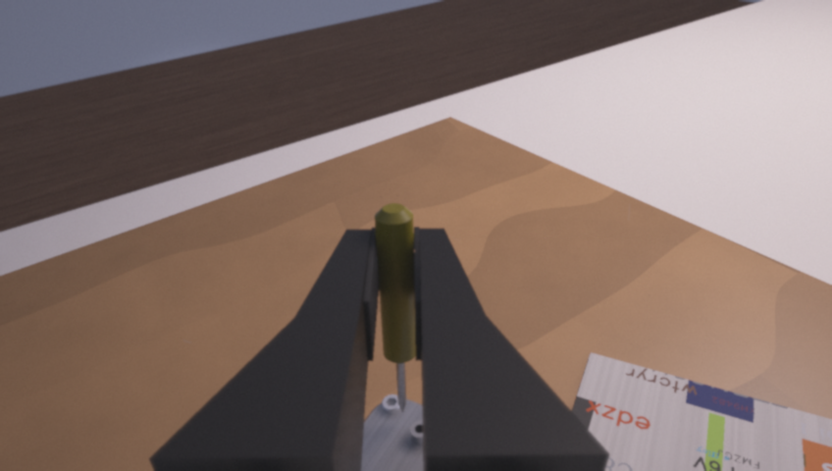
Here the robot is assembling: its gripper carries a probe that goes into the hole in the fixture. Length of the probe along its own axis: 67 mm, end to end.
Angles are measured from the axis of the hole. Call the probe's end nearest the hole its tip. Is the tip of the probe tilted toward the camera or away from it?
toward

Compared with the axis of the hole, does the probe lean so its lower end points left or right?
Left

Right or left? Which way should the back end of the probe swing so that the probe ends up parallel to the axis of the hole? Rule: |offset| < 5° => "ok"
ok

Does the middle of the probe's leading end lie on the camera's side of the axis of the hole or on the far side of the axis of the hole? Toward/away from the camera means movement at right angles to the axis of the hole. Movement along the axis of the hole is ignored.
Far side
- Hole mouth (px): x=419, y=428
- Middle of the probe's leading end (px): x=402, y=412
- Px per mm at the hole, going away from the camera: 2.9
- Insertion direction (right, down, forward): [0.08, 0.82, 0.57]
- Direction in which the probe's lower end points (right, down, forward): [0.02, 0.88, 0.48]

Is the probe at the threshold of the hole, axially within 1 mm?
Yes
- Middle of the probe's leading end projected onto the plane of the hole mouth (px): x=402, y=412
